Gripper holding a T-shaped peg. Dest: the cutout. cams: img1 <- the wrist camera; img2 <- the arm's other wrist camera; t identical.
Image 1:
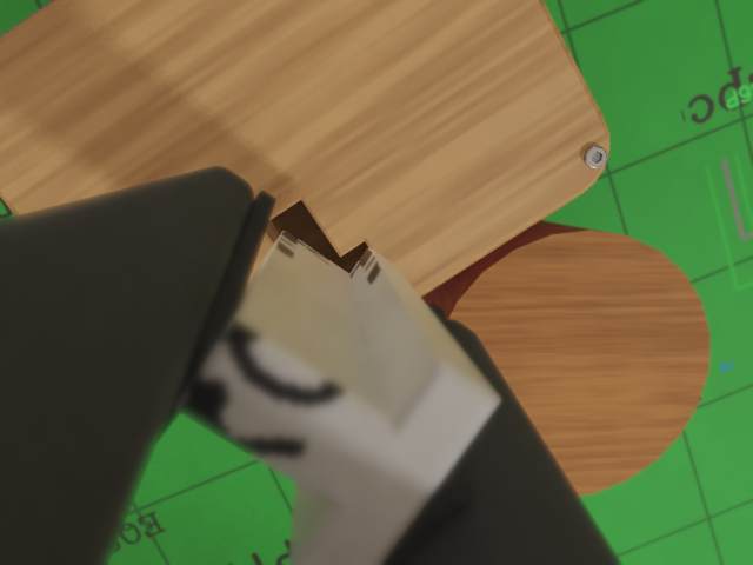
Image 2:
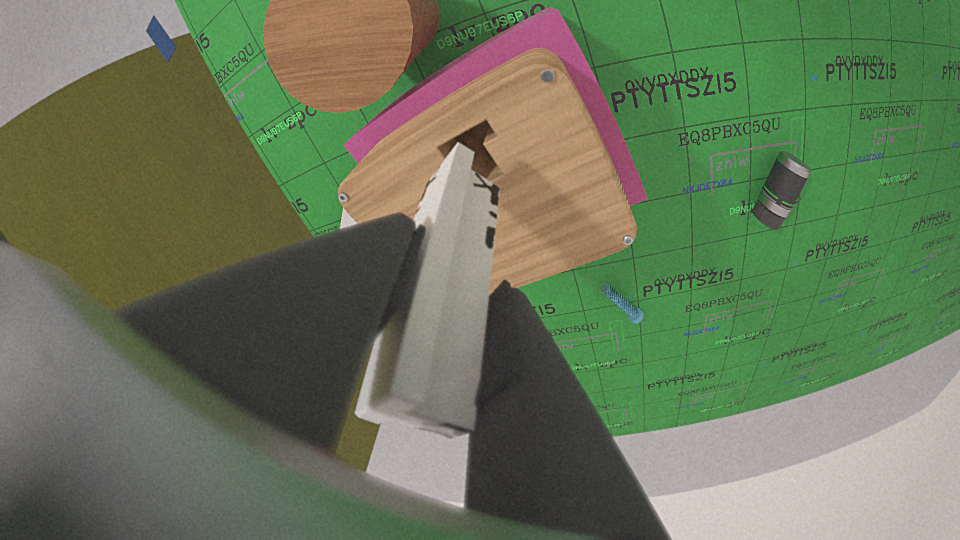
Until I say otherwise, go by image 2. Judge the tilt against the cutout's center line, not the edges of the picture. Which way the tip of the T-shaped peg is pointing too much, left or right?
It points too much to the left.
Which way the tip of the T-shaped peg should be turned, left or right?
It should be turned to the right.
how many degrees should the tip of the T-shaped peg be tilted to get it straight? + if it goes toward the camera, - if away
-6°
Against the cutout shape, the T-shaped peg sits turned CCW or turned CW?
CCW
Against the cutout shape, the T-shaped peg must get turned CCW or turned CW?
CW
